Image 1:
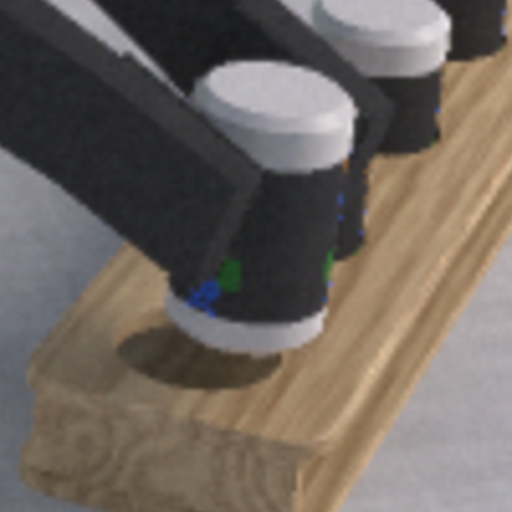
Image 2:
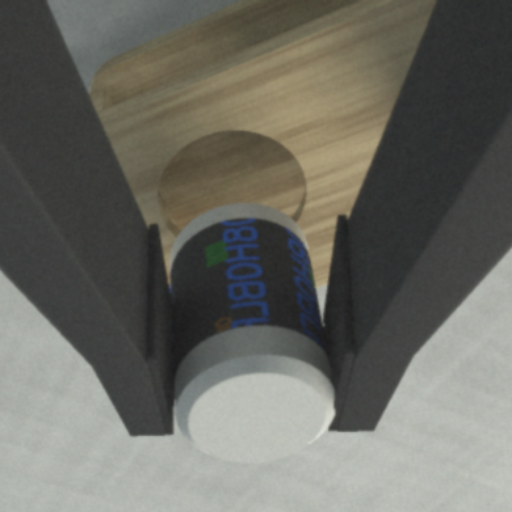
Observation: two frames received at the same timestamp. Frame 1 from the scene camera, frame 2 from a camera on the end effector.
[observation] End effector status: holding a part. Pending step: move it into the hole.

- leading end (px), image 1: (242, 323)
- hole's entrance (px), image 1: (198, 347)
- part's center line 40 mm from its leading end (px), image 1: (273, 105)
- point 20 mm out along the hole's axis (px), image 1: (209, 243)
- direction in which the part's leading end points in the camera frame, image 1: [-0.12, 0.93, 0.35]
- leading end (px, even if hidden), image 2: (237, 254)
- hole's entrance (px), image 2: (231, 197)
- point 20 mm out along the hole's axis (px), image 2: (233, 264)
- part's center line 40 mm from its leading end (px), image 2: (255, 407)
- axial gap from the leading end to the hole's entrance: 7.7 mm
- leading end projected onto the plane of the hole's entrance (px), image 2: (237, 229)
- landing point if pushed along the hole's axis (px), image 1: (237, 363)

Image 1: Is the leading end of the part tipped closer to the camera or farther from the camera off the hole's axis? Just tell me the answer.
closer

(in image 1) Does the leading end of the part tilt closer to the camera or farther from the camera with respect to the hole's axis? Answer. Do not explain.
closer

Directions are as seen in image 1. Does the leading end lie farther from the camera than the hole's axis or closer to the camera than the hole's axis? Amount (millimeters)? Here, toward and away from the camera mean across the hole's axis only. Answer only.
closer, 3.8 mm

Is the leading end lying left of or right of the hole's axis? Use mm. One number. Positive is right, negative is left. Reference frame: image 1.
6.8

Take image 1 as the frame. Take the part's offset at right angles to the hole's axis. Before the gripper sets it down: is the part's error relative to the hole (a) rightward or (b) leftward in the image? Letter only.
a

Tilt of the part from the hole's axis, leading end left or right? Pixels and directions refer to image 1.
left

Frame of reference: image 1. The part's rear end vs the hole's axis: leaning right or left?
right

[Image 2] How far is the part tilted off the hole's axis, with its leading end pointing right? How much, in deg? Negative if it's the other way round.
-3
